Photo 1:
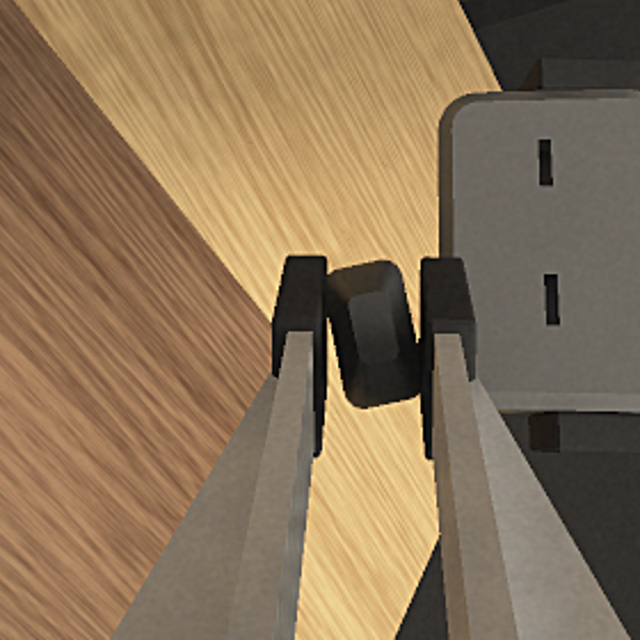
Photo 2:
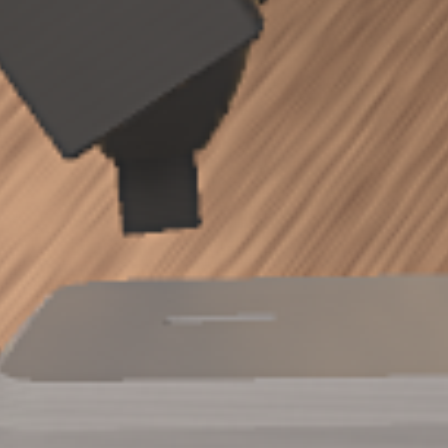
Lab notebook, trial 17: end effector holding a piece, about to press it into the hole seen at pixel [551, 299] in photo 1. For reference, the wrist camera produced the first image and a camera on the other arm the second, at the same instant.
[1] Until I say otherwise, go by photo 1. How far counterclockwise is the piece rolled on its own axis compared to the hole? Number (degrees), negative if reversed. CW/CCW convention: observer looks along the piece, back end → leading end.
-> +13

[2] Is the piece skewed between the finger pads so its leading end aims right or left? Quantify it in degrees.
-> 0°

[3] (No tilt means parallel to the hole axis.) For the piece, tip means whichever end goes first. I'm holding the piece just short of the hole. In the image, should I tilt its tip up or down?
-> Down

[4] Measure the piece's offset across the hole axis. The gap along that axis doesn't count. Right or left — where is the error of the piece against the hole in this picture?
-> Left

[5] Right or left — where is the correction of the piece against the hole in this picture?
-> Right

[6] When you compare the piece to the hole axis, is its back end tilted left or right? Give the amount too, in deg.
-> right, 5°

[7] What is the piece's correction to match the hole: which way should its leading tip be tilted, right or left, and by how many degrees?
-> Right, 5 degrees

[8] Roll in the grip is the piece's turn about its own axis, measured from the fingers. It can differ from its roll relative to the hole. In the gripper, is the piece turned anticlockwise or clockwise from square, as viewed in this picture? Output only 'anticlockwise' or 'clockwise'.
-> anticlockwise

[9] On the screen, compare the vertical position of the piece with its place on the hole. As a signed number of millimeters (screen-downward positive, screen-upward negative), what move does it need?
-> -5.4 mm

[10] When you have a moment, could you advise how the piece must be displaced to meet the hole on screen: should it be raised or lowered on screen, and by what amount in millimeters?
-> Raised, 5.4 mm
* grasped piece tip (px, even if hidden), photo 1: (373, 340)
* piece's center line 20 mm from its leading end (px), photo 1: (373, 333)
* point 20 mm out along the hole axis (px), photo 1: (562, 277)
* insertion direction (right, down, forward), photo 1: [0.14, 0.32, 0.94]
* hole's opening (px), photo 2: (220, 318)
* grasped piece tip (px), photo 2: (161, 230)
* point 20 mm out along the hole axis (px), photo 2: (212, 15)
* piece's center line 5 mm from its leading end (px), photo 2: (156, 168)
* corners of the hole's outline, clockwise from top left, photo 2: (167, 316), (274, 314), (273, 320), (165, 322)
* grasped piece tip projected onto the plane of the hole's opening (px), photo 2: (162, 250)
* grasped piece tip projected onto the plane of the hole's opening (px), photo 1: (374, 341)

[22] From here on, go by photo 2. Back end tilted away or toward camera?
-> toward

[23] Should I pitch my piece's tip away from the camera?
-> No.

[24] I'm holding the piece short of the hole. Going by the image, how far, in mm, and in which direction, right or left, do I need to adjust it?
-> 4.0 mm, right
